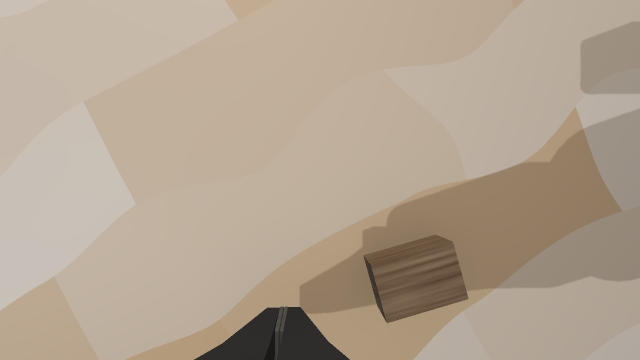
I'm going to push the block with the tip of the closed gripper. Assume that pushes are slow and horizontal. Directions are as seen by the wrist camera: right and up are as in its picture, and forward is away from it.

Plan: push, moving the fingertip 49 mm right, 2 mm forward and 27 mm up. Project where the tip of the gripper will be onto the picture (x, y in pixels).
[399, 256]

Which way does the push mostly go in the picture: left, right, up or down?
right

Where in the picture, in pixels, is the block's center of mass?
[412, 275]

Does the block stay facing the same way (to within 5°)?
No.
